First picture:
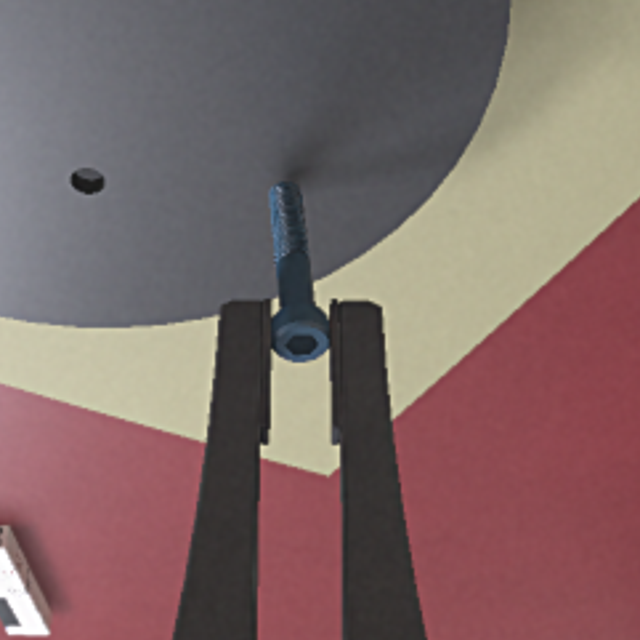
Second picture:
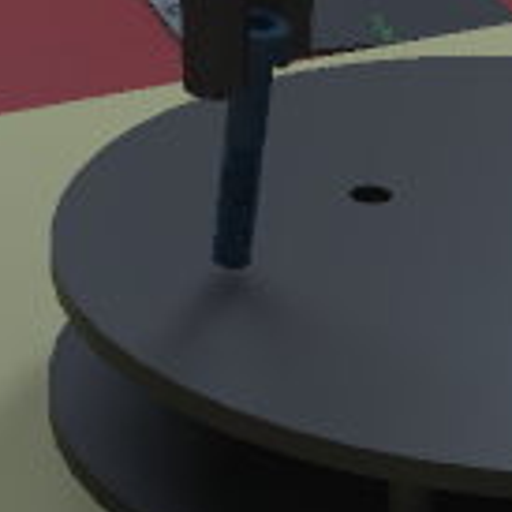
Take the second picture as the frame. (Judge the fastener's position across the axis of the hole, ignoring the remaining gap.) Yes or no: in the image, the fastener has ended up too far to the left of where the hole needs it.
Yes

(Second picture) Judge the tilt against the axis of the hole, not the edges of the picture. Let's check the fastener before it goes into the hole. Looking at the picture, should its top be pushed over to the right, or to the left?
Left

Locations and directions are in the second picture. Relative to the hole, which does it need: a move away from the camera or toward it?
away

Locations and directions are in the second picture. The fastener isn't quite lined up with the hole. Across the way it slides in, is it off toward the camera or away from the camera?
toward

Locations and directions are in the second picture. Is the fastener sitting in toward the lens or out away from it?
in

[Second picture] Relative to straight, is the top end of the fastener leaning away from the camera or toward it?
It leans 5 degrees toward the camera.
